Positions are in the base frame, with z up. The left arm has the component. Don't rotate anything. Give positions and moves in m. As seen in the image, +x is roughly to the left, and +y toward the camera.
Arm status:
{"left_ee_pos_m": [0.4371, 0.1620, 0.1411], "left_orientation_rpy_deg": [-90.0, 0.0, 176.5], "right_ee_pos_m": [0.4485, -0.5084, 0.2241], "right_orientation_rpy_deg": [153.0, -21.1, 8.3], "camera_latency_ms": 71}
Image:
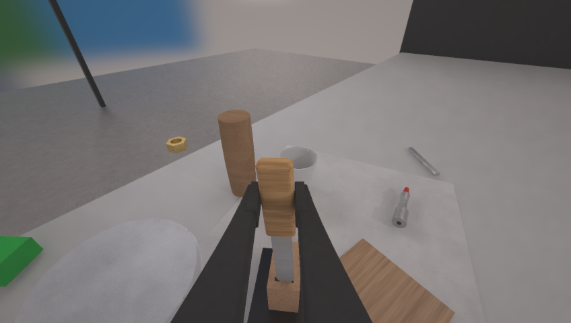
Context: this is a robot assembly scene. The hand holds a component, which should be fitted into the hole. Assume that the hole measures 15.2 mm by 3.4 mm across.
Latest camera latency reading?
71 ms

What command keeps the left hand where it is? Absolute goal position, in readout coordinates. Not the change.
[0.4371, 0.1620, 0.1411]

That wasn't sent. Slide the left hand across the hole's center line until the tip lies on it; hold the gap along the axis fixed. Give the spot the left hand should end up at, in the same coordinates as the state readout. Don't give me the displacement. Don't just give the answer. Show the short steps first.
Now at [0.4371, 0.1620, 0.1411]
Move by [0.0013, -0.0030, 0.0000]
x: 0.4371 + 0.0013 = 0.4384
y: 0.1620 - 0.0030 = 0.1590
z: 0.1411 + 0.0000 = 0.1411
=> [0.4384, 0.1590, 0.1411]
